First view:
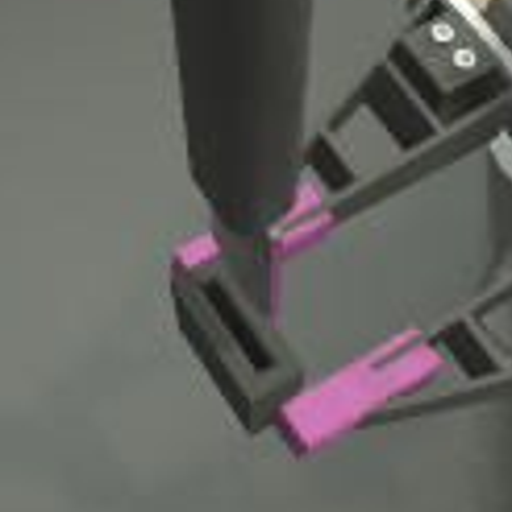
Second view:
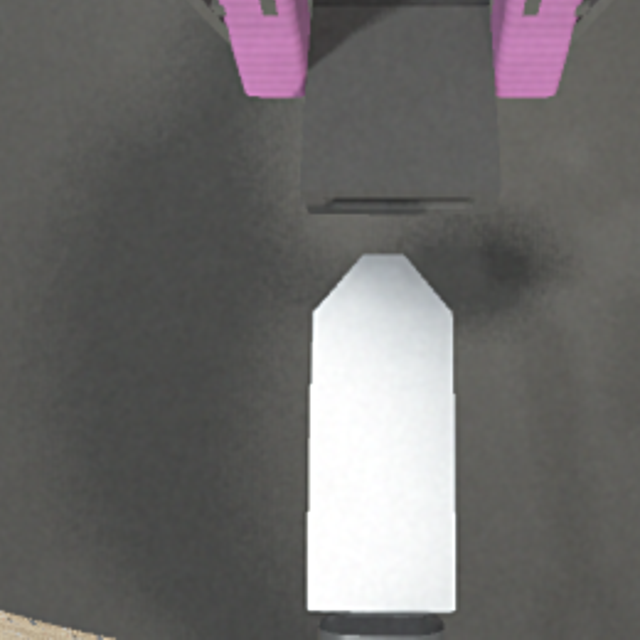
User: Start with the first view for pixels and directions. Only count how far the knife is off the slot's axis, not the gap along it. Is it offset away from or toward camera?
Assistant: Away
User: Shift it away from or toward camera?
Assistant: Toward
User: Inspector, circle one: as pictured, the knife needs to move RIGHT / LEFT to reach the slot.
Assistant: Left
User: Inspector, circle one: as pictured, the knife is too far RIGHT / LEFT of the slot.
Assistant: Right
